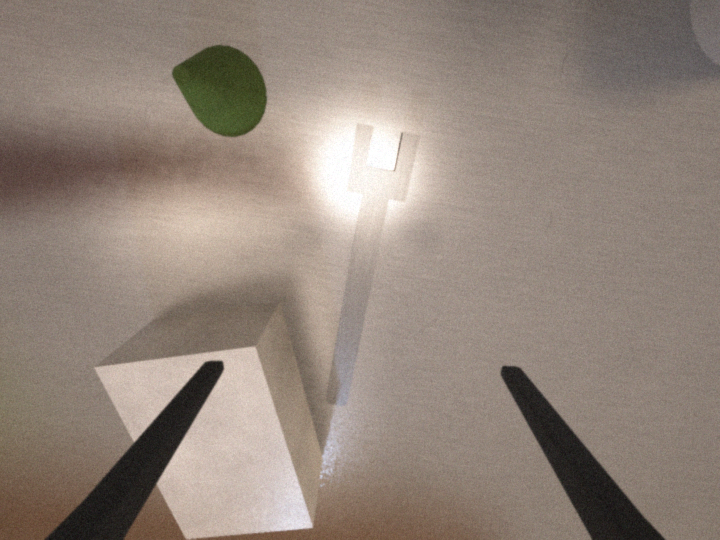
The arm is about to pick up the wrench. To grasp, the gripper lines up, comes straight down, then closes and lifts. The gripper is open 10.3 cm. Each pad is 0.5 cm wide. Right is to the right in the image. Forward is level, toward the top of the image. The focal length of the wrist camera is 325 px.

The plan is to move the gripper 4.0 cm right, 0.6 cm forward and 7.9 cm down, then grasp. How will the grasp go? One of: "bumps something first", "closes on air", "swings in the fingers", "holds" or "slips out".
holds
